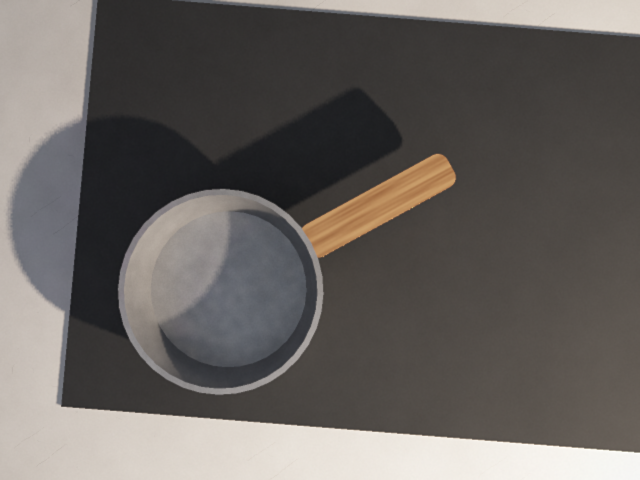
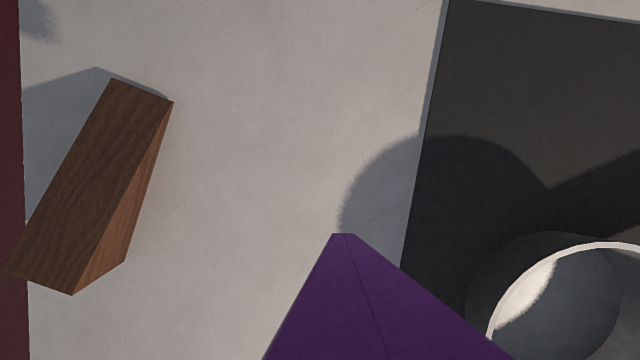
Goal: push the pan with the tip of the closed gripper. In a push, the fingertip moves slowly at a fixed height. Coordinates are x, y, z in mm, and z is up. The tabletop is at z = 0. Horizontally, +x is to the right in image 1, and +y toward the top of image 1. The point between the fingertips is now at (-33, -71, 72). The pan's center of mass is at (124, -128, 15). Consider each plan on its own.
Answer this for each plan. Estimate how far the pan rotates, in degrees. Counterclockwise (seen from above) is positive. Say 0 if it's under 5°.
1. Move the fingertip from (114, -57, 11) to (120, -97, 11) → 0
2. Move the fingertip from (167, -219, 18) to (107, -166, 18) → -29
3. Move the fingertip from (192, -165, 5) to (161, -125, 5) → 24
